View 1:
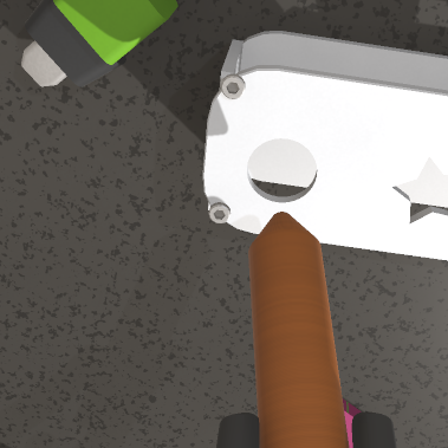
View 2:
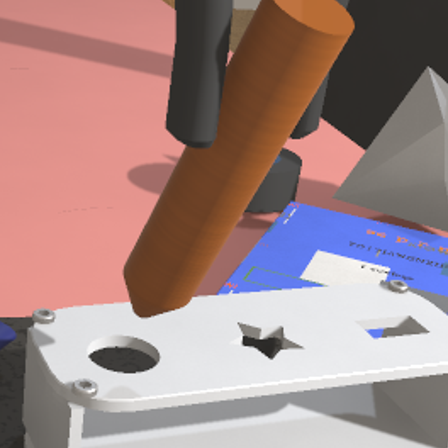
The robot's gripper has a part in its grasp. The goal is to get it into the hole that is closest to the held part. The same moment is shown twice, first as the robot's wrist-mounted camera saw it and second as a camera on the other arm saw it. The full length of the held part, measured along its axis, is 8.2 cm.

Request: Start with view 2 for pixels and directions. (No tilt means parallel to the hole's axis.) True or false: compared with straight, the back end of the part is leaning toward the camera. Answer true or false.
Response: true
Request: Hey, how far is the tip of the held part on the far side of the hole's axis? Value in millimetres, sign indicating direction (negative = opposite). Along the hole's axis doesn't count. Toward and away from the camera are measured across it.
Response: -4.4
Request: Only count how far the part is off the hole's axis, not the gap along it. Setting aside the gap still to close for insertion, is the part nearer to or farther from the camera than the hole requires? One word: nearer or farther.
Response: nearer
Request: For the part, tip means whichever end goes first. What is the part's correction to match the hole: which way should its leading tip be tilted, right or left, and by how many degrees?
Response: Right, 16.6 degrees
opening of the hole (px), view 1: [281, 171]
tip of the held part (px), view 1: [281, 217]
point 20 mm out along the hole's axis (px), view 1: [279, 209]
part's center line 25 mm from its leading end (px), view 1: [290, 306]
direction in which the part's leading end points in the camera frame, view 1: [-0.07, -0.81, 0.59]
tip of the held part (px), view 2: [141, 311]
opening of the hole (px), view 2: [123, 353]
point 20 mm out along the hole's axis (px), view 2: [131, 280]
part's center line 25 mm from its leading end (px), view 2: [184, 234]
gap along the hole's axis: 14.4 mm
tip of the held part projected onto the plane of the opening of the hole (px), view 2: [135, 364]
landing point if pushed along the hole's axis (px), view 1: [283, 190]
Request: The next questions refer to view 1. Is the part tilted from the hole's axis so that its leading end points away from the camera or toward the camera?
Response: toward
